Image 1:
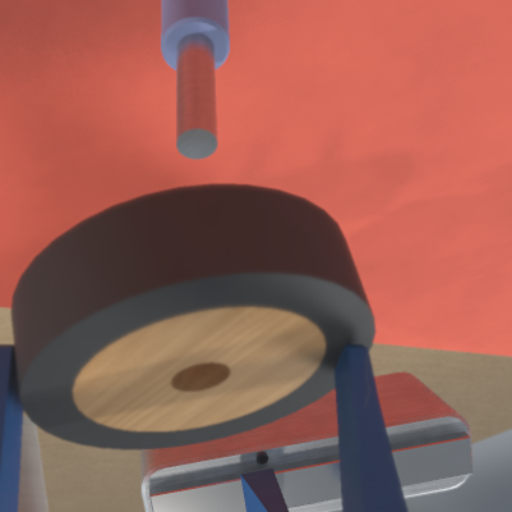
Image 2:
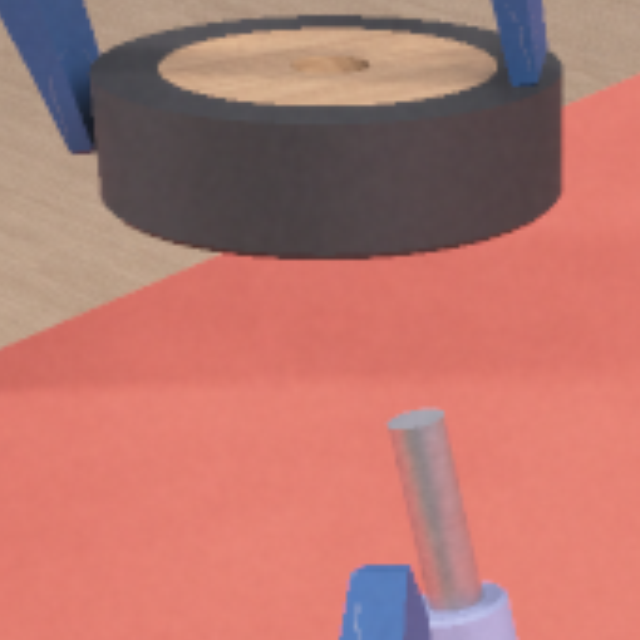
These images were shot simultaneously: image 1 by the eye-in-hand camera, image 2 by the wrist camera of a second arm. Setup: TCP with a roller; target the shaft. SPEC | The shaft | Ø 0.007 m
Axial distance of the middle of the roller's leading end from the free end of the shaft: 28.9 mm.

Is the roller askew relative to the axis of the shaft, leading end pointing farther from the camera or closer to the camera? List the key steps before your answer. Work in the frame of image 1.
Leading end at [181, 295]
10 mm back along its center line: [194, 351]
If it were straight, that would be at [181, 351]
The difference has a component of 1.3 px farther from the camera
At about 3.45 px/mm, that's 1.3 / 3.45 = 0.4 mm
Its rear end leans asin(0.4 / 10) = 2° that way, so its leading end points closer to the camera
Final answer: Closer
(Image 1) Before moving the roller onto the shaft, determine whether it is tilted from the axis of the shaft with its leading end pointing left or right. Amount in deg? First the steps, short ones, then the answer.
Leading end at [181, 295]
10 mm back along its center line: [194, 351]
If it were straight, that would be at [181, 351]
The difference has a component of 12.9 px right
At about 6.77 px/mm, that's 12.9 / 6.77 = 1.9 mm
Its rear end leans asin(1.9 / 10) = 11° that way, so its leading end points left
Final answer: Left, 11 deg
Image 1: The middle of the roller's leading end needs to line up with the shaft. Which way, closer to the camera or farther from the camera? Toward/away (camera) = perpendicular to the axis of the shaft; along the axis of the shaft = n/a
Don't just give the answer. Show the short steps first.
Image 1: leading end at [181, 295], shaft at [196, 144]
Image 2: leading end at [335, 191], shaft at [415, 418]
Let g be the gap along the axis, d the offset away from image 1's camera, and s the offset to the right in image 1
s ≈ -2.7 mm
In image 1 it looks 22.2 mm out along the axis: 0.7 g + 0.71 d + 0.01 s = 22.2
In image 2 it looks 27.0 mm out along the axis: 0.95 g - 0.29 d - 0.07 s = 27.0
Solving: g = 29.0 mm, d = 2.7 mm
Final answer: Closer
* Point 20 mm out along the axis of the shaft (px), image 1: [198, 237]
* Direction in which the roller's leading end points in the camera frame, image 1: [-0.19, -0.87, 0.46]
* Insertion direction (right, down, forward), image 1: [0.00, -0.87, 0.50]
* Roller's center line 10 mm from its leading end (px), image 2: [331, 104]
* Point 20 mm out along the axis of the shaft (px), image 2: [379, 257]
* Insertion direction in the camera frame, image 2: [0.16, 0.90, 0.40]
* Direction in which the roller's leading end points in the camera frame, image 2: [-0.03, 0.89, 0.45]
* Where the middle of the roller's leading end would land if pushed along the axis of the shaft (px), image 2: [389, 429]
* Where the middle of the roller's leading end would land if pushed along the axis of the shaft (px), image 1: [181, 156]
